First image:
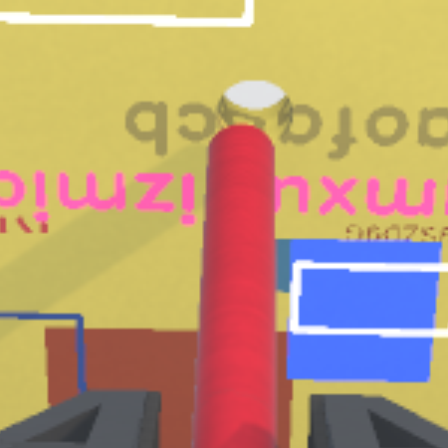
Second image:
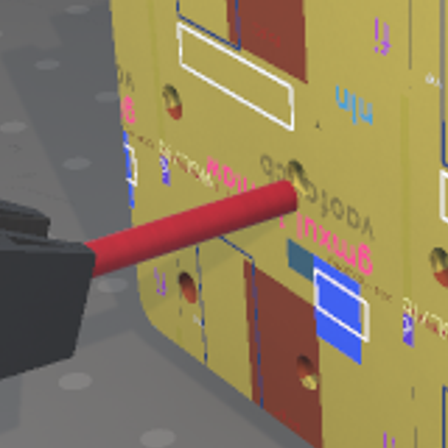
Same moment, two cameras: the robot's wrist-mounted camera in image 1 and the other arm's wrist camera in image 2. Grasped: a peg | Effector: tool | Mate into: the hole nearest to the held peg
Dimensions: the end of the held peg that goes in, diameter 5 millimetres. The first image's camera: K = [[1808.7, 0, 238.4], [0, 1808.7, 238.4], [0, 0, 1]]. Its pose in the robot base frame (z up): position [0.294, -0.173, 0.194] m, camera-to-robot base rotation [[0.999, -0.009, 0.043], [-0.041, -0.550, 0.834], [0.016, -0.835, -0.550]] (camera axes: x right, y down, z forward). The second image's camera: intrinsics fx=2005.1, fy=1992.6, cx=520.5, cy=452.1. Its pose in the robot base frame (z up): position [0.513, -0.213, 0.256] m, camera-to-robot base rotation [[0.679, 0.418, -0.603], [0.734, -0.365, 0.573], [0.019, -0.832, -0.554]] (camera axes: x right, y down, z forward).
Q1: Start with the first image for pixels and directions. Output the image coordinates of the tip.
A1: (241, 153)

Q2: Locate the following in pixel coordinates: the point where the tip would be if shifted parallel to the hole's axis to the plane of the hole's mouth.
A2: (241, 145)

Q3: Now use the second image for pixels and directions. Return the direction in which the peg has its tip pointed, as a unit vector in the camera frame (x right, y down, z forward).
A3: [0.77, -0.34, 0.54]

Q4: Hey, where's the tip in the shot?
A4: (288, 195)

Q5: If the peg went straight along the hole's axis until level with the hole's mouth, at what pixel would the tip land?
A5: (294, 193)

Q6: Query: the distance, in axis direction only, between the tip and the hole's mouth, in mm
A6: 1 mm

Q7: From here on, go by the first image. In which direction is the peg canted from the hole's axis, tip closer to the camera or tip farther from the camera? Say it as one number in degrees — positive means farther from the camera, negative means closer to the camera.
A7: 0

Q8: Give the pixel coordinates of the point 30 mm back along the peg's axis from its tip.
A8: (235, 408)

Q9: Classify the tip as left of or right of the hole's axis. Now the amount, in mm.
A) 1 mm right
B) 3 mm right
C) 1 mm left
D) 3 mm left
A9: C

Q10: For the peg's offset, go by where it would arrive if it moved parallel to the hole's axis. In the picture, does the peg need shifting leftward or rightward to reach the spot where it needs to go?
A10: It needs shifting rightward.

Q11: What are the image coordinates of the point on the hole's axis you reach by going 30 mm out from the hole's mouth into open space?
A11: (251, 361)

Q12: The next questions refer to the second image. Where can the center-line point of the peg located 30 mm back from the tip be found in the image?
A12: (105, 255)

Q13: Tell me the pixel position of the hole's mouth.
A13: (297, 178)

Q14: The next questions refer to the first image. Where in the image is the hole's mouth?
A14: (254, 114)

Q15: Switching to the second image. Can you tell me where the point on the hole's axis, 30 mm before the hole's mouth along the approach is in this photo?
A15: (114, 237)

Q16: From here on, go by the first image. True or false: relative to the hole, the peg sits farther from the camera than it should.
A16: True

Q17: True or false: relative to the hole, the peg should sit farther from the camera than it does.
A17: False

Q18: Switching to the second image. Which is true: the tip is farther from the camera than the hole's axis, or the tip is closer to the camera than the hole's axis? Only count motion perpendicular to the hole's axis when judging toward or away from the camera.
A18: Farther

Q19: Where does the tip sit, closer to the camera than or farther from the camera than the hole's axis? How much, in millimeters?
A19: Farther, 2 mm
